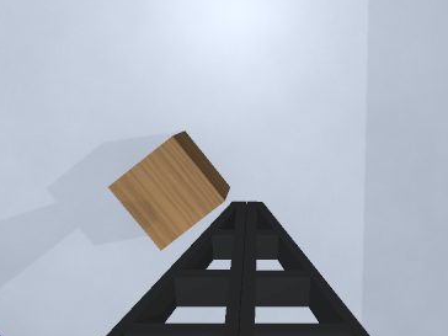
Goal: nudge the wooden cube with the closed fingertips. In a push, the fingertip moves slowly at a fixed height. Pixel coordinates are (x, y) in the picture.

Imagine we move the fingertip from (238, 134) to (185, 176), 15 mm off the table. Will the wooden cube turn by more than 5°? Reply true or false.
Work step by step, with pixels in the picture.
In the picture, it goes mostly left.
The center of mass is at (173, 187).
The push's line passes through the center of mass.
Pushing left, through the center of mass, slides it with almost no turn.
Answer: false
